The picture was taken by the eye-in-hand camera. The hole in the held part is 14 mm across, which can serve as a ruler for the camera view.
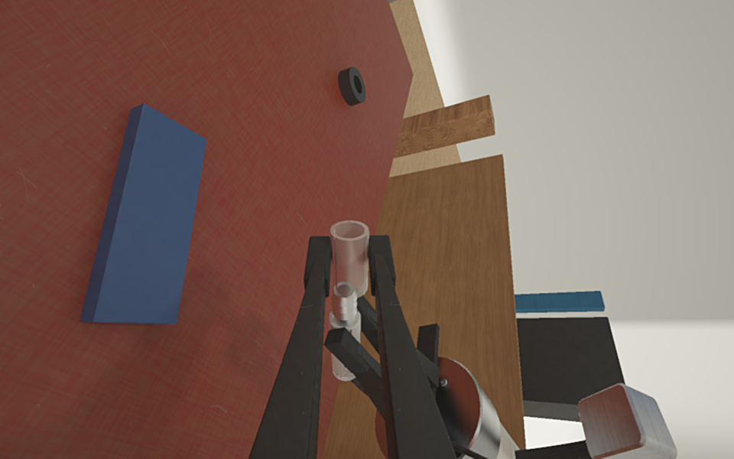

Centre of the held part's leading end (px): (350, 287)
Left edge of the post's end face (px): (333, 289)
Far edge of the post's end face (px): (343, 281)
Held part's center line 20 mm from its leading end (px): (349, 254)
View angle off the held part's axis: 49°
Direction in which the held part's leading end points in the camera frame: [-0.02, 0.86, 0.52]
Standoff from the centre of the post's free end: 3.5 mm
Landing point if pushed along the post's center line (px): (350, 292)
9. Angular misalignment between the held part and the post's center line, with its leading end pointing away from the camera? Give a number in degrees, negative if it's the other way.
-9
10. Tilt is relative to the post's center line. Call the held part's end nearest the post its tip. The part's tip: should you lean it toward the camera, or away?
away
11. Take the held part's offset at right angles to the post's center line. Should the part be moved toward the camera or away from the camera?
away from the camera
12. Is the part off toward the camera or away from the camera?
toward the camera
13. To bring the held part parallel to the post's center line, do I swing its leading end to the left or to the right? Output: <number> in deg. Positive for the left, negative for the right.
0
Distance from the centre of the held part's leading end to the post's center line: 3.6 mm
